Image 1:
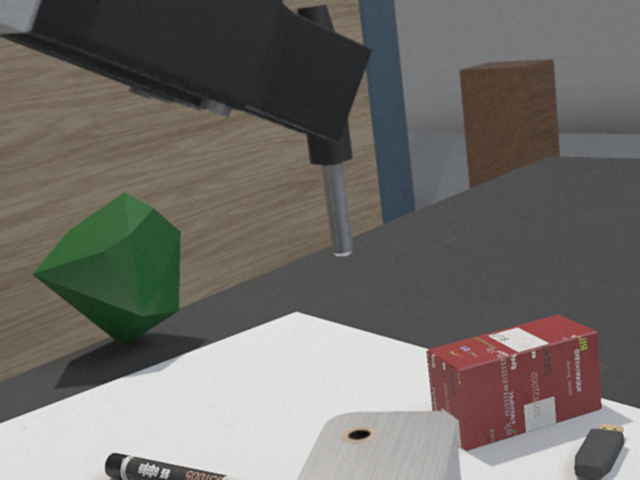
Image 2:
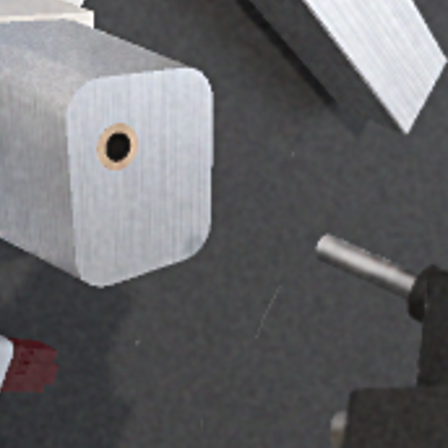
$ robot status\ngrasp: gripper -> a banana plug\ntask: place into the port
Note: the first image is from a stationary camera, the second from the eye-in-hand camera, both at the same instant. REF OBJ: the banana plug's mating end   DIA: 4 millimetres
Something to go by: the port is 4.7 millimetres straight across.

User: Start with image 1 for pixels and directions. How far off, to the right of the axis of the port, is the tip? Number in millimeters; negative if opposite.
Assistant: +1.2

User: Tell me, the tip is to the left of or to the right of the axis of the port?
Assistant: right

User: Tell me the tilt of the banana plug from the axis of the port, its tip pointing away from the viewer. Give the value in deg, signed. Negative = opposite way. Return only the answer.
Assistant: -1

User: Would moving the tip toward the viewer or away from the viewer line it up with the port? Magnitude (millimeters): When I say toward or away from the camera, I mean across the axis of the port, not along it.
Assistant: 2.3 mm away
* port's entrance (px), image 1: (359, 434)
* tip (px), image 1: (343, 253)
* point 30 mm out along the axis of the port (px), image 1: (341, 293)
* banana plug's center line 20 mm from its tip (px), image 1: (330, 149)
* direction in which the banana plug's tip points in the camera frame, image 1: [0.13, 0.96, 0.24]
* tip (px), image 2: (322, 246)
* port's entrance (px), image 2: (117, 147)
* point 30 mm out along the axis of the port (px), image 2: (269, 215)
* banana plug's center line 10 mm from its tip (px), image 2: (378, 271)
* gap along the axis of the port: 38.4 mm
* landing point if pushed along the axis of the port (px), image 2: (127, 157)
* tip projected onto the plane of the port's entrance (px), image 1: (365, 439)
